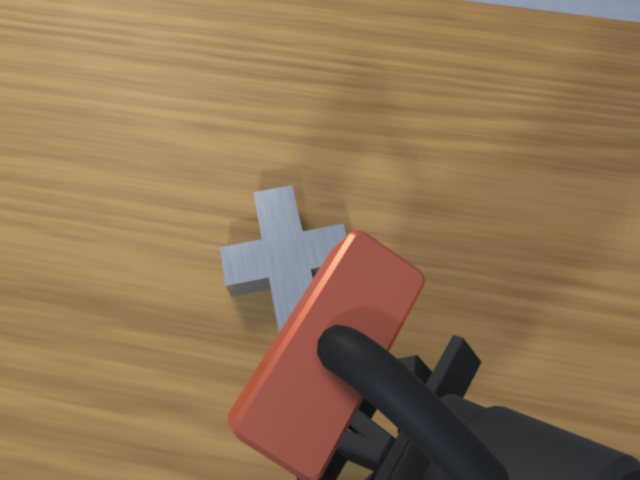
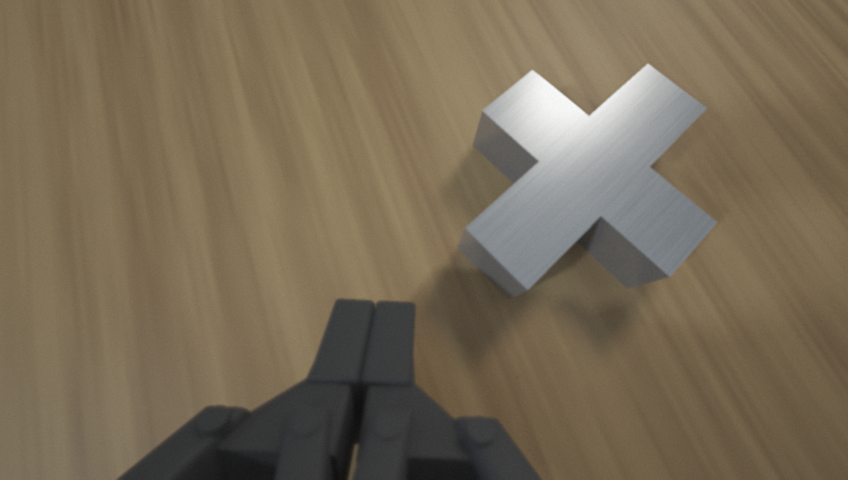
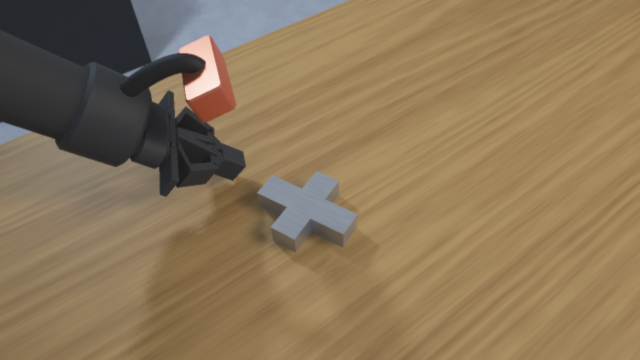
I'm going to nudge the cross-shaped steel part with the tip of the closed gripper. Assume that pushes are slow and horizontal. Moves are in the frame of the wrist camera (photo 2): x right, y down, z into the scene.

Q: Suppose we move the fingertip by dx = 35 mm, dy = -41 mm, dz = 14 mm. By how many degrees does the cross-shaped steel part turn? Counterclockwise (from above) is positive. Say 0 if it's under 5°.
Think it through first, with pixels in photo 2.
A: The push goes from [376, 331] to [497, 185].
In photo 2, it goes mostly up.
The center of mass is at [579, 179]. Projected to the push's height, it's at [587, 171].
The push's line passes left of the center of mass.
Pushing up, left of the center of mass, turns it clockwise.
Answer: -12
